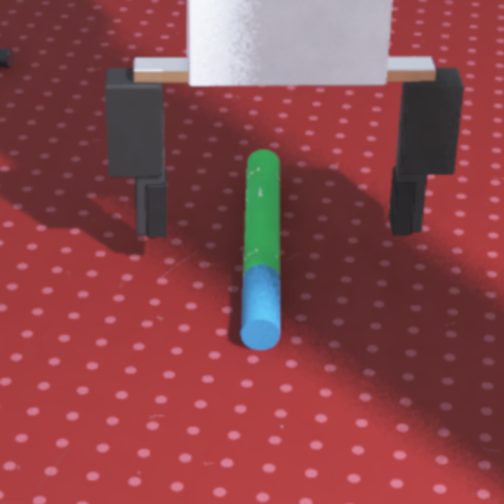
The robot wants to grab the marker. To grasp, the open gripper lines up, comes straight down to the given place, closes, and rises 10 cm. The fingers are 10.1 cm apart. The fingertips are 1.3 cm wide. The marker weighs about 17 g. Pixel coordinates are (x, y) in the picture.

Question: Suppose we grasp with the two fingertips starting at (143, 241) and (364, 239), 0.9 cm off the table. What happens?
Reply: It's held firmly, and lifts cleanly.
